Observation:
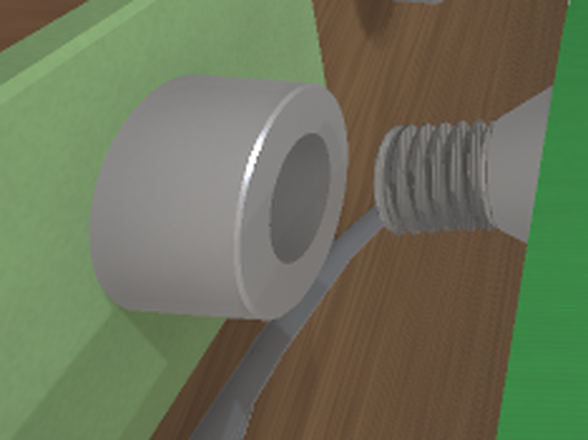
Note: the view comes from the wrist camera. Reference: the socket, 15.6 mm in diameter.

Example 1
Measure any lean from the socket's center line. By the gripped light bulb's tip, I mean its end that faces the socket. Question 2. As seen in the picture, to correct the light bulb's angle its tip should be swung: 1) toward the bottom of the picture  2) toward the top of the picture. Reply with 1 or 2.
2
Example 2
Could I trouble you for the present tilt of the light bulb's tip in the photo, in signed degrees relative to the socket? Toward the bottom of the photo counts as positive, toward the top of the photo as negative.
+7°
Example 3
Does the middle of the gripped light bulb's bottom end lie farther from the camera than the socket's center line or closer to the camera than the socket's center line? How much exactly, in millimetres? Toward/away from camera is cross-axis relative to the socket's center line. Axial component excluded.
Farther, 2 mm
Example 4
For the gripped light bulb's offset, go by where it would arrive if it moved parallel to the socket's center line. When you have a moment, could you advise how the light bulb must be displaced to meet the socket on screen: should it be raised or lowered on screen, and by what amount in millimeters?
Lowered, 3 mm
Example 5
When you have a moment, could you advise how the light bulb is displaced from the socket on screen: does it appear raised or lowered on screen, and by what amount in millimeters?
Raised, 3 mm
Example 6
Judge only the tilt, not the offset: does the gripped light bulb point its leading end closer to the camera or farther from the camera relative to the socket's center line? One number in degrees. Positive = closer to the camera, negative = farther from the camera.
-7
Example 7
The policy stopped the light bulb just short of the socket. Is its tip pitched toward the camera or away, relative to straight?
Its tip is pitched away from the camera.
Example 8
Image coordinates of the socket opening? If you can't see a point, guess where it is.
(302, 196)
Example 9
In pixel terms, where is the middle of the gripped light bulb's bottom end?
(396, 178)
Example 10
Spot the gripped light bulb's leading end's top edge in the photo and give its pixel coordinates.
(398, 126)
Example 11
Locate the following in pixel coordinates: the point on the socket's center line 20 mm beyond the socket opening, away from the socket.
(465, 208)
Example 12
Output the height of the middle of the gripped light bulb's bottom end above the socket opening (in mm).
10 mm
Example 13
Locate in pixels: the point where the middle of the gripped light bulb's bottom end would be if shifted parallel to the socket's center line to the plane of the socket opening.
(315, 172)
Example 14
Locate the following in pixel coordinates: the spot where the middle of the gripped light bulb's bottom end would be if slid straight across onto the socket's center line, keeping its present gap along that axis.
(386, 202)
